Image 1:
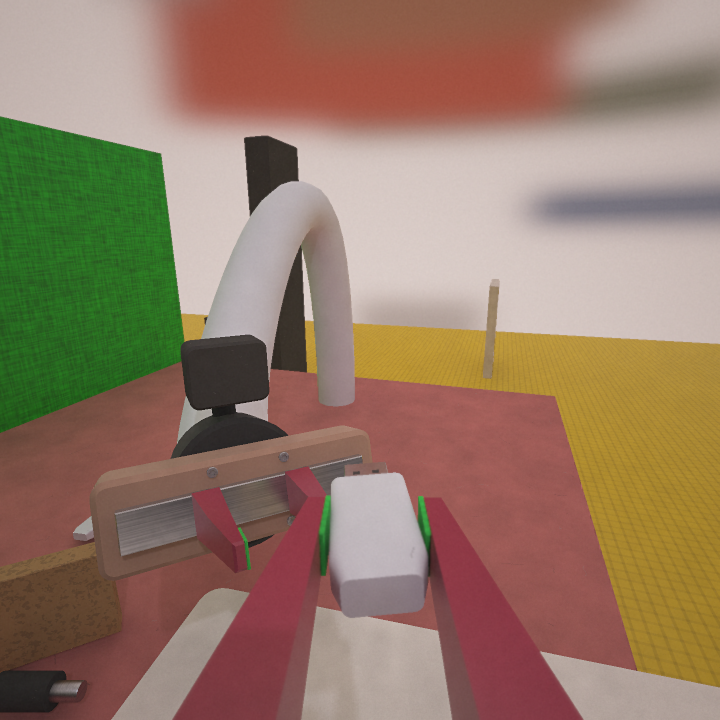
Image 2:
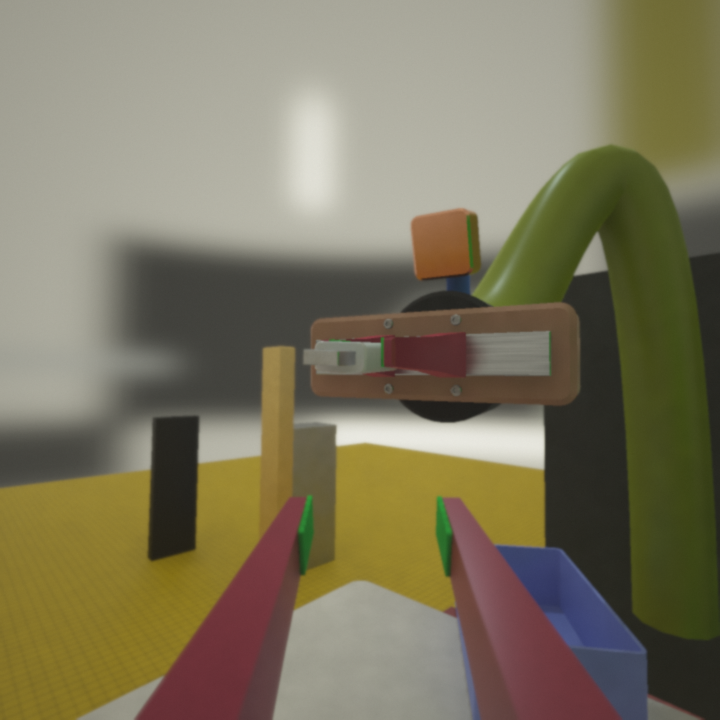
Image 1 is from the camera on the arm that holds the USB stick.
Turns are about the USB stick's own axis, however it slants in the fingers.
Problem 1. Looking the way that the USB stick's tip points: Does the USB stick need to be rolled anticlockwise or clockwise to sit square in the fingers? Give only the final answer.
Clockwise

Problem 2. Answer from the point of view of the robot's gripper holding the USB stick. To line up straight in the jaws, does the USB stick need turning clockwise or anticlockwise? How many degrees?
3 deg clockwise
